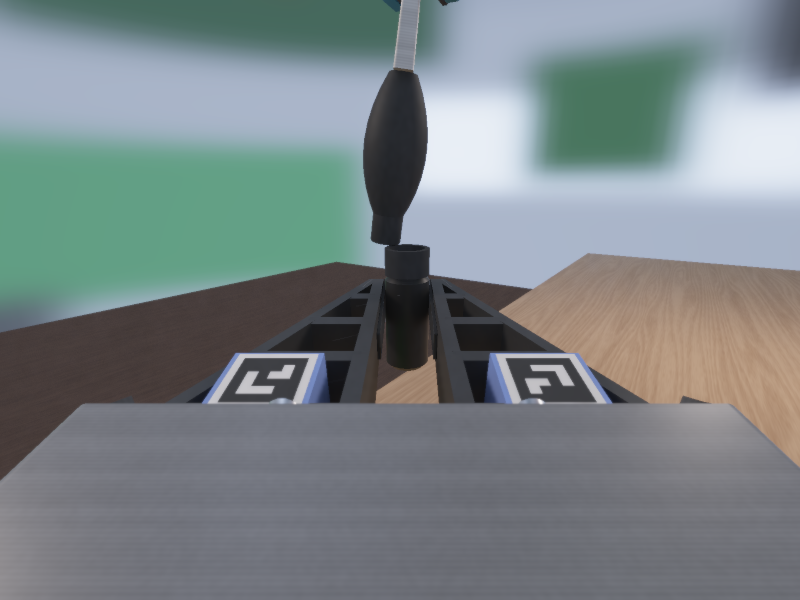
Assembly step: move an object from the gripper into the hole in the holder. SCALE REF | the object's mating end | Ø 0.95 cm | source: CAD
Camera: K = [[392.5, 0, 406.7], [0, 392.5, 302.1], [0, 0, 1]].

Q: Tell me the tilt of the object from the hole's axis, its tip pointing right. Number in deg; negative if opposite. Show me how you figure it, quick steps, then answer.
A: Tip at (385, 241)
50 mm back along its center line: (405, 60)
If it were straight, that would be at (382, 61)
The difference has a component of 22.8 px right
At about 3.66 px/mm, that's 22.8 / 3.66 = 6.2 mm
Its back end leans asin(6.2 / 50) = 7° that way, so its tip points left
Final answer: -7
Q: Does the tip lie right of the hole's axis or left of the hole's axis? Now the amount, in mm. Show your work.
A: Tip at (385, 241), hole at (407, 247)
Gap along the axis ≈ 1.0 mm
Pushed straight in, it lands at (385, 244)
Its miss has a component of 21.7 px left
Scale that way ≈ 3.22 px/mm
Offset = 21.7 / 3.22 = 6.7 mm
Final answer: Left, 6.7 mm
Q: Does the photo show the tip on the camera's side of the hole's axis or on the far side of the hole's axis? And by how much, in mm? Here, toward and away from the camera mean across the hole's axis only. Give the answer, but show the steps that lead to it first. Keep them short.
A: Tip at (385, 241), hole at (407, 247)
Gap along the axis ≈ 1.0 mm
Pushed straight in, it lands at (385, 244)
Its miss has a component of 3.4 px away from the camera
Scale that way ≈ 0.55 px/mm
Offset = 3.4 / 0.55 = 6.2 mm
Final answer: Far side, 6.2 mm
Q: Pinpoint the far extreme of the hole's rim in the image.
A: (406, 244)
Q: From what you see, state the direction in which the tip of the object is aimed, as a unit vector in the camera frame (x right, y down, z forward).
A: [-0.13, 0.92, 0.38]
